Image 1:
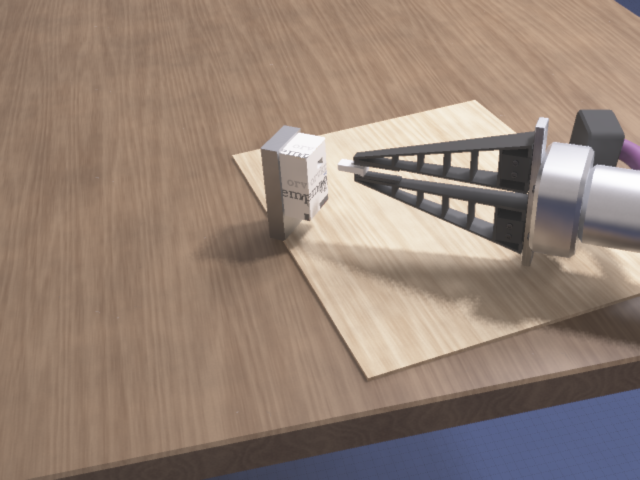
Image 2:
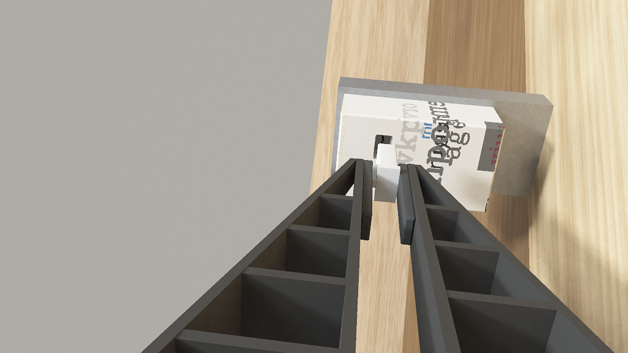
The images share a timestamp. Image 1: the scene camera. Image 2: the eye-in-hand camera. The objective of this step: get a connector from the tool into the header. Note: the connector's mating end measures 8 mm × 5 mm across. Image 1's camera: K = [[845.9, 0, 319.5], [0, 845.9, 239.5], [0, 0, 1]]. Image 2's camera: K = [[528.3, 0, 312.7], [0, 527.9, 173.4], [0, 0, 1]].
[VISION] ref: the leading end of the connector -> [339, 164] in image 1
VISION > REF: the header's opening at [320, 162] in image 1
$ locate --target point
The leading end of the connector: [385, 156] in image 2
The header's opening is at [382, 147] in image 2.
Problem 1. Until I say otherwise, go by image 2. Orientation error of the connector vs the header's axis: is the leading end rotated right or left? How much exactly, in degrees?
0.4 deg left
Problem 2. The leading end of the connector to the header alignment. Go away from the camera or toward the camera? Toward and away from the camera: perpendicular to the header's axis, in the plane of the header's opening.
away
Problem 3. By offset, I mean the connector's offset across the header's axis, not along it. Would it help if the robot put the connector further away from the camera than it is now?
Yes
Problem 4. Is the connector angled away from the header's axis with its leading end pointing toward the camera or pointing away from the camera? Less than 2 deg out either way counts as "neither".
neither
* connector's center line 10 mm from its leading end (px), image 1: [353, 167]
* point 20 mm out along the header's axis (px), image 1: [347, 167]
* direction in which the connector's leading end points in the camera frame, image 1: [-0.91, -0.20, 0.36]
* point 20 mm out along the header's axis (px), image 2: [383, 175]
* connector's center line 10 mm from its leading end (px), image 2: [386, 171]
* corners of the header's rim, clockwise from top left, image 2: [375, 134], [392, 135], [389, 160], [372, 158]
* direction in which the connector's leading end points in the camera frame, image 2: [0.10, -0.41, 0.91]
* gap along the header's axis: 13.3 mm
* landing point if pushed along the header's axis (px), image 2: [384, 139]
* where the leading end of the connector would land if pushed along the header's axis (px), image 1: [321, 161]
